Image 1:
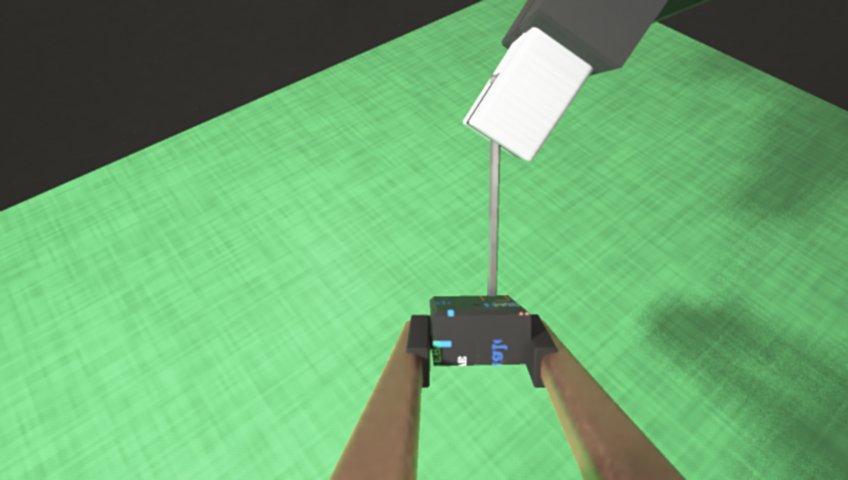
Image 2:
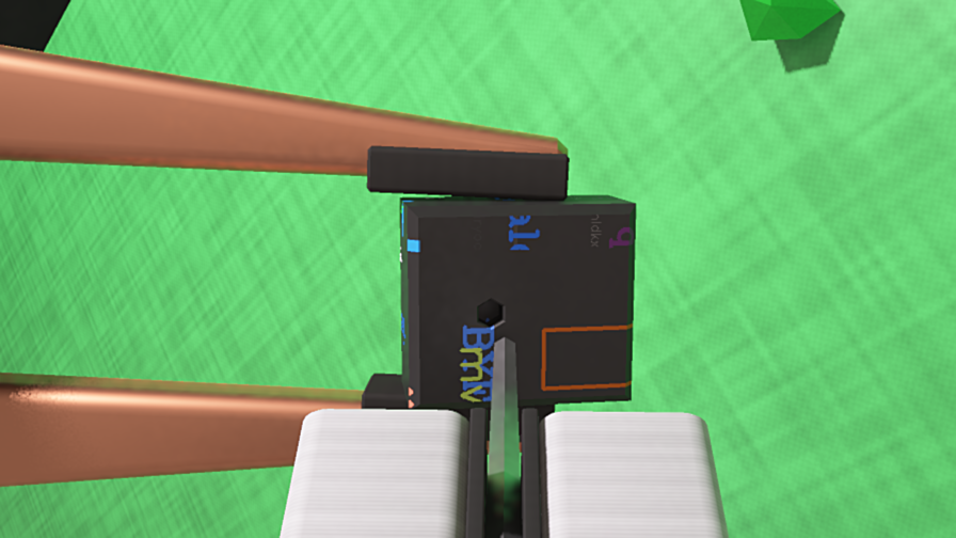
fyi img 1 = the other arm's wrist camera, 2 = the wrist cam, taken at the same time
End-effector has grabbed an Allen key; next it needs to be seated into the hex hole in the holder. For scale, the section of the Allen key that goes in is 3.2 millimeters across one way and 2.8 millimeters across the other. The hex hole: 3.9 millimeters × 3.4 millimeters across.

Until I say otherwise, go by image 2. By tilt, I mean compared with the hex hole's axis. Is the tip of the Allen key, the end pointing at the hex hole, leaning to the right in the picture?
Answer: Yes
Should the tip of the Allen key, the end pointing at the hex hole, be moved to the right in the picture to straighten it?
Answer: No
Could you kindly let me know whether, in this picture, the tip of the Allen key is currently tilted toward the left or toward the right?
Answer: The tip is tilted toward the right.
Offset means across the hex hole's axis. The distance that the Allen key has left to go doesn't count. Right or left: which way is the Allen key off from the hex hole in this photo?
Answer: It's off to the right.
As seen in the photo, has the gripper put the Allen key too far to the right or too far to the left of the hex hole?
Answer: It has put it too far to the right.
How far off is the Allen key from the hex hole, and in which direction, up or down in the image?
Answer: 4.2 mm down
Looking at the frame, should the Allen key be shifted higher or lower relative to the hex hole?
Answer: Higher
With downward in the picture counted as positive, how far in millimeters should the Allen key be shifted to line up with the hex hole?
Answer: -4.2 mm
